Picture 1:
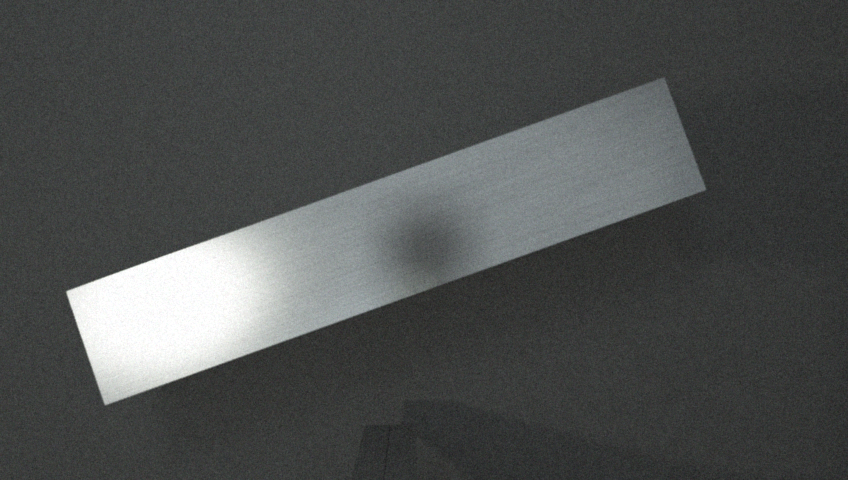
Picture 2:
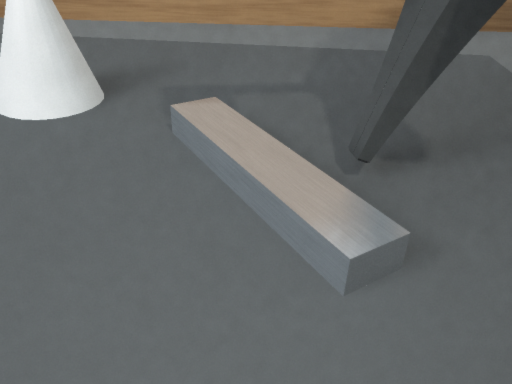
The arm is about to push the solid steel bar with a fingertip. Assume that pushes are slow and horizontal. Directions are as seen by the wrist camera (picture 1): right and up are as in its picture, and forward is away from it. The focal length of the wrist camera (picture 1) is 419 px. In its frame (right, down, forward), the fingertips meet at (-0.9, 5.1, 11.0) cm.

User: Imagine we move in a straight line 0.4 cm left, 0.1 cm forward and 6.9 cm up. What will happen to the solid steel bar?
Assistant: It slides, and turns clockwise by about 20° (seen from above).
